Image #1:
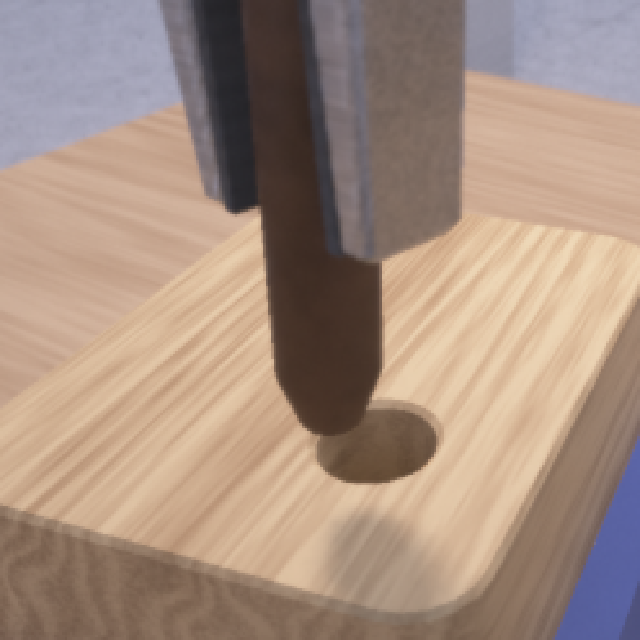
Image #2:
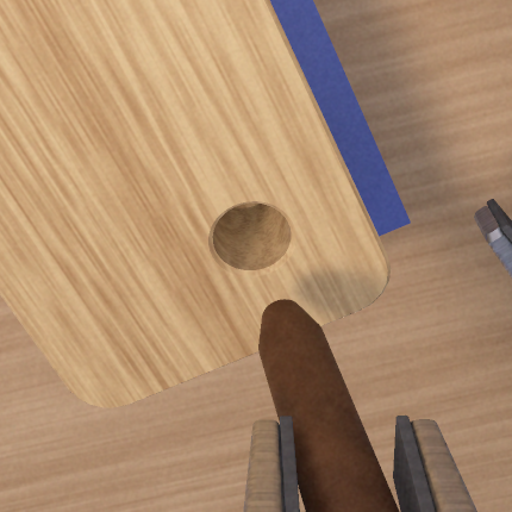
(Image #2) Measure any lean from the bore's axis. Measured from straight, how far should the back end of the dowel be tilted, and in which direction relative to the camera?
3°, toward the camera

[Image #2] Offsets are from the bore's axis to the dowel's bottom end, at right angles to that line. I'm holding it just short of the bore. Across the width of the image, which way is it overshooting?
To the right.

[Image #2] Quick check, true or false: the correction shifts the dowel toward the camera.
True

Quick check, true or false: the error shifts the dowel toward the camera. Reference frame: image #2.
False

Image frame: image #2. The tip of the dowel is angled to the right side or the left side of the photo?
It is angled to the left side.
